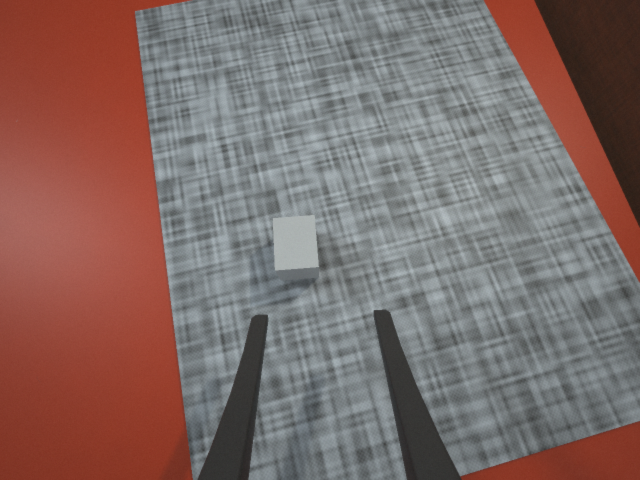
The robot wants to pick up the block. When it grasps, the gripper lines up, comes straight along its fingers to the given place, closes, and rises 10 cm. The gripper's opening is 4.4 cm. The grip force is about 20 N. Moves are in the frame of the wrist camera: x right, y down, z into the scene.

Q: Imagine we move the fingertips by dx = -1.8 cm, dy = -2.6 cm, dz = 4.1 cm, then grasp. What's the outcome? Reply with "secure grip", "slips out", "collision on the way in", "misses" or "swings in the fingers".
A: secure grip

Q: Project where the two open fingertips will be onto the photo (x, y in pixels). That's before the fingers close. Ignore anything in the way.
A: (247, 252) and (328, 249)
